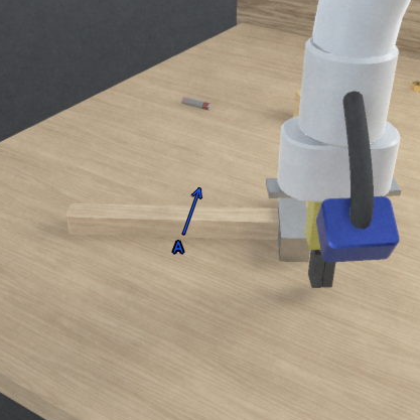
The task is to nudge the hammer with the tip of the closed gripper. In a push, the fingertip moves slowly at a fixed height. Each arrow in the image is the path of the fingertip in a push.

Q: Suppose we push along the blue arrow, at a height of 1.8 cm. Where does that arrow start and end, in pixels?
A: From (183, 233) to (199, 188)

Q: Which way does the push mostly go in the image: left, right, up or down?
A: up

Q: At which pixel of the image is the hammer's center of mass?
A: (278, 223)

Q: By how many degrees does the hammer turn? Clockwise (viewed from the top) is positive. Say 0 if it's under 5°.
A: 41
